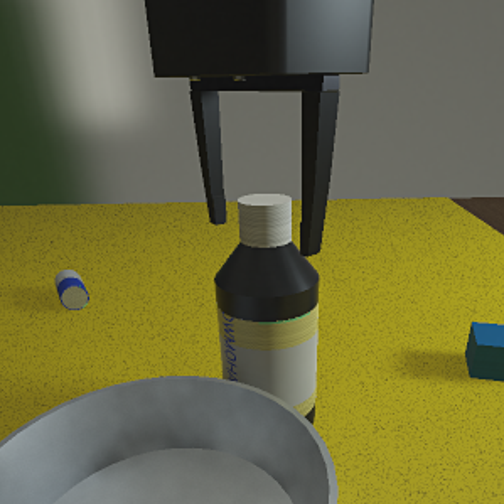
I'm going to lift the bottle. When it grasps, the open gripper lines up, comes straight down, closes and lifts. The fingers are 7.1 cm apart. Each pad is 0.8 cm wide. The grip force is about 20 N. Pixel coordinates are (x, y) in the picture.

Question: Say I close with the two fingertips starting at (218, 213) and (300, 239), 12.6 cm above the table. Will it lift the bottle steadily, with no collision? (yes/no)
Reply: yes
